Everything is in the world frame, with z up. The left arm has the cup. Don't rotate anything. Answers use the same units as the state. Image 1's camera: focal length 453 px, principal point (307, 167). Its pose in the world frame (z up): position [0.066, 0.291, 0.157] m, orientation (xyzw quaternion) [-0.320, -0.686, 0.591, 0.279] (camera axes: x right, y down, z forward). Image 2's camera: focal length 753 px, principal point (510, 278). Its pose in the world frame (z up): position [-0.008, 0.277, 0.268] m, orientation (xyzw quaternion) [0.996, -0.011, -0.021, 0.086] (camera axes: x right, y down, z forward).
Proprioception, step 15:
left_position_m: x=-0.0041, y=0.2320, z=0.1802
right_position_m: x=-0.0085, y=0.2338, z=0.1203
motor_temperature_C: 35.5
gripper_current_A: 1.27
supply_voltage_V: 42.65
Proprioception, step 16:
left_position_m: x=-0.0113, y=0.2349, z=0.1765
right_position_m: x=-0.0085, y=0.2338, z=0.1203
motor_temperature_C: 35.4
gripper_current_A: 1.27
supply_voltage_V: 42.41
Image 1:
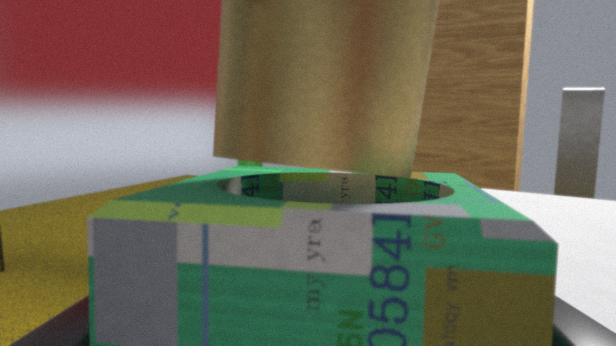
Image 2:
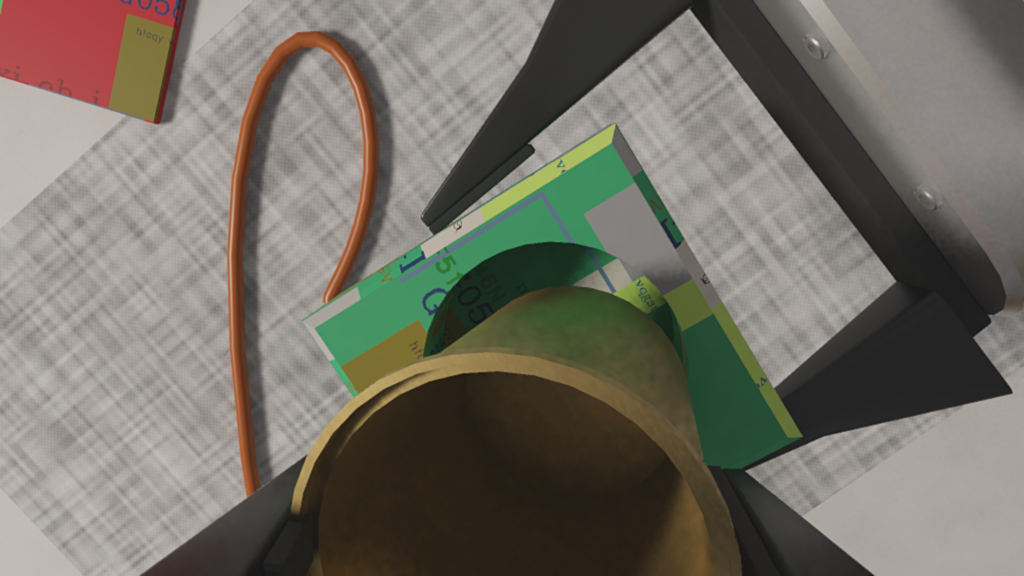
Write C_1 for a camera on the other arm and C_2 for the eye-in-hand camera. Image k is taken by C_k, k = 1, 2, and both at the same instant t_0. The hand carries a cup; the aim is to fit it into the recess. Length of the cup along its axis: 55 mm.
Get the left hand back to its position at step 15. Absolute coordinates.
x=-0.0041, y=0.2320, z=0.1802

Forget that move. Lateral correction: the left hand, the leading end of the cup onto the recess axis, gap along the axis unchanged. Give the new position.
x=-0.0145, y=0.2380, z=0.1764
